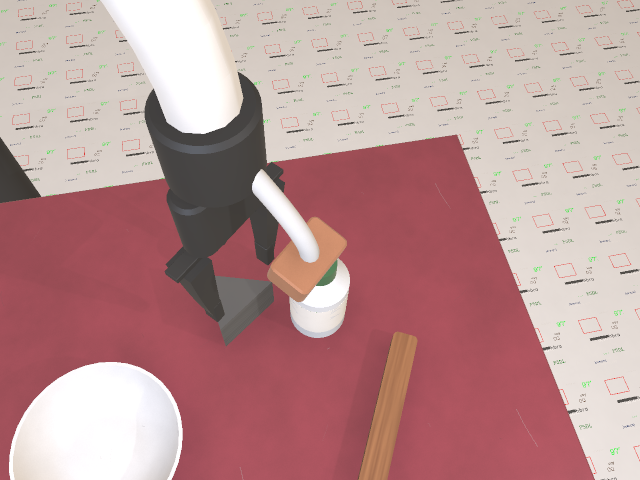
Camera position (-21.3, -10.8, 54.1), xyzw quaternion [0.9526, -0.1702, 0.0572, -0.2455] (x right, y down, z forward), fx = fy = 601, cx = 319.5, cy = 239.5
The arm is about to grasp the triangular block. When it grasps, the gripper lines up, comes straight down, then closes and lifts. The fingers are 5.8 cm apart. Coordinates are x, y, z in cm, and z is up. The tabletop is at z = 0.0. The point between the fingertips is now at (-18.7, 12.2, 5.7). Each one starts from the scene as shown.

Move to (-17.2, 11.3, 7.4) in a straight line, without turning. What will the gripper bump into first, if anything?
Nothing

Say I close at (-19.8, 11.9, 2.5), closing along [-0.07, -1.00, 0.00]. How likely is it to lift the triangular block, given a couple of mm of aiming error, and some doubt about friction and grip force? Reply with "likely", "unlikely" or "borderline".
borderline

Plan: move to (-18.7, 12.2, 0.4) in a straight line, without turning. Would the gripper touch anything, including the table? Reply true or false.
true
